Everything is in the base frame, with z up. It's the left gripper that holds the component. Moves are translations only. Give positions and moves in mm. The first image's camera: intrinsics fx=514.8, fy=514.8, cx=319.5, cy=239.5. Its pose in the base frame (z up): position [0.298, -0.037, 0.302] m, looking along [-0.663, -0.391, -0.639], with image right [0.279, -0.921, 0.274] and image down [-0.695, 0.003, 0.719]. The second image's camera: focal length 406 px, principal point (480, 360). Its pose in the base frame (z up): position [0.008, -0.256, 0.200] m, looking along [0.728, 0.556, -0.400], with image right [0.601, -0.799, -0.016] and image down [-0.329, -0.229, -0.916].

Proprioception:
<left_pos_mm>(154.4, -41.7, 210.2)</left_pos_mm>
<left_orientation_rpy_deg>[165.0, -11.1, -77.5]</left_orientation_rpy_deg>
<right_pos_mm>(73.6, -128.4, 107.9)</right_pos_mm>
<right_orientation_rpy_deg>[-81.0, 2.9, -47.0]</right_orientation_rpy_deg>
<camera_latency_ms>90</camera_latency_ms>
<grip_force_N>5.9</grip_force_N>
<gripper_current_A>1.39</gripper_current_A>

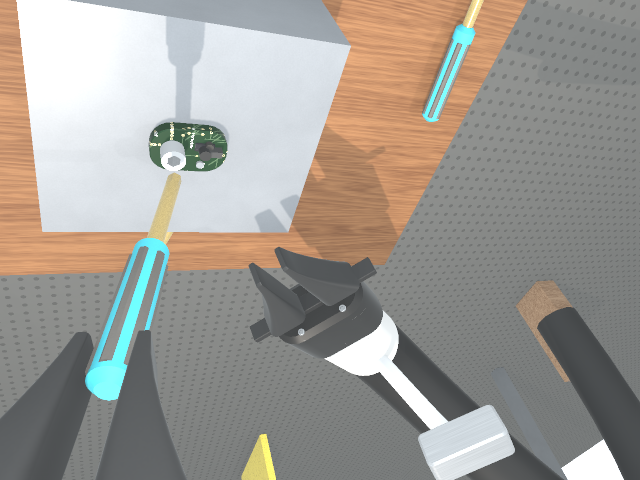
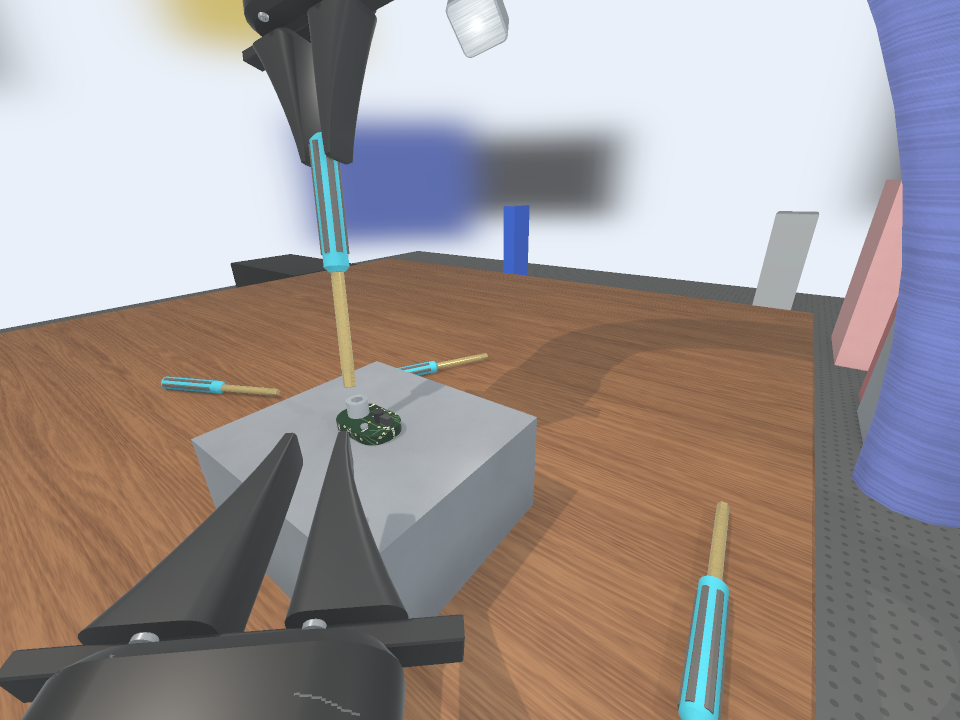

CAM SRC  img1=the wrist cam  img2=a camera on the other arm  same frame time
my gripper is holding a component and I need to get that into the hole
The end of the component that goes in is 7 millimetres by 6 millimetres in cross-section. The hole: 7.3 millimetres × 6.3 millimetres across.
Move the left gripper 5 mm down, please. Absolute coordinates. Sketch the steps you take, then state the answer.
Now at (154.4, -41.7, 210.2)
Move by (0.0, 0.0, -5.0)
x: 154.4 + 0.0 = 154.4
y: -41.7 + 0.0 = -41.7
z: 210.2 - 5.0 = 205.2
So: (154.4, -41.7, 205.2)
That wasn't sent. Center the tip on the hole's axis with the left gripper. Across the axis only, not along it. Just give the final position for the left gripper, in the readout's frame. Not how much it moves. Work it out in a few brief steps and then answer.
Now at (154.4, -41.7, 210.2)
Move by (3.1, 0.0, 0.0)
x: 154.4 + 3.1 = 157.5
y: -41.7 + 0.0 = -41.7
z: 210.2 + 0.0 = 210.2
So: (157.5, -41.7, 210.2)
